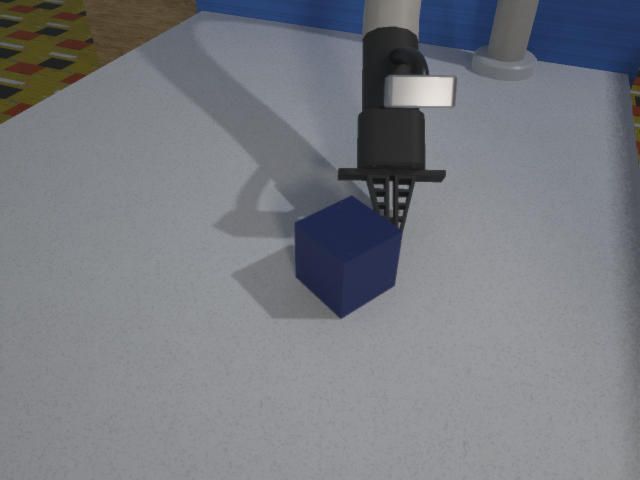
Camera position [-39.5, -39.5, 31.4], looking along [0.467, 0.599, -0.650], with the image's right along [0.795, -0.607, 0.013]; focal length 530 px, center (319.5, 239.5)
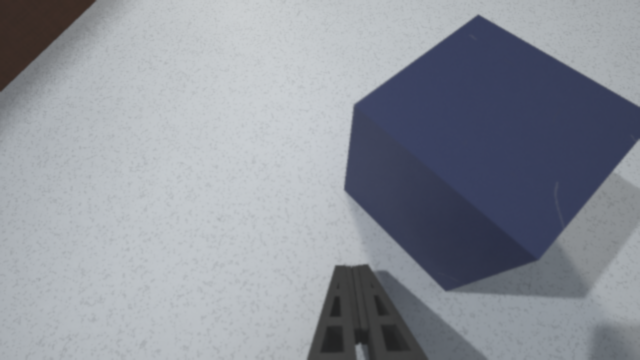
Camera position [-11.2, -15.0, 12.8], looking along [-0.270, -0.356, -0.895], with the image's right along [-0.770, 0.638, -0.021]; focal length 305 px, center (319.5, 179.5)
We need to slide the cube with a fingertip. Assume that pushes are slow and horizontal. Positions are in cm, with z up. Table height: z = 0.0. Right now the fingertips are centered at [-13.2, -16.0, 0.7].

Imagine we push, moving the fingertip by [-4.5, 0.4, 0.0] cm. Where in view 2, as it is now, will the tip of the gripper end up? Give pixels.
[437, 208]

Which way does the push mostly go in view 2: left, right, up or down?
right

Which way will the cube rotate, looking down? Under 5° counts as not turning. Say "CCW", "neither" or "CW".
CCW
